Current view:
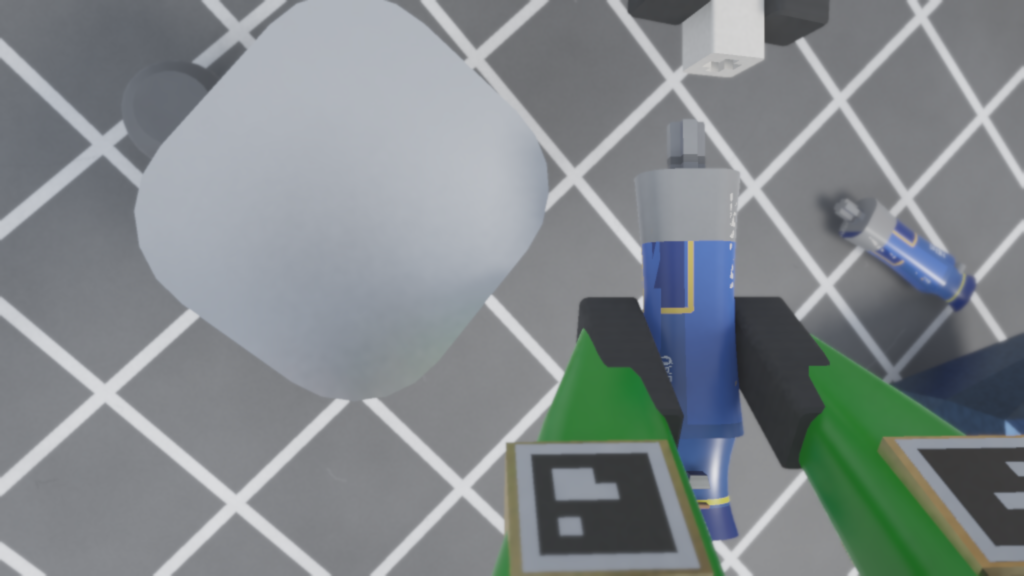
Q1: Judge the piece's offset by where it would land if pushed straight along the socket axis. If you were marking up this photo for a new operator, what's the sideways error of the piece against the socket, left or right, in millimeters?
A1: Left, 5.3 mm
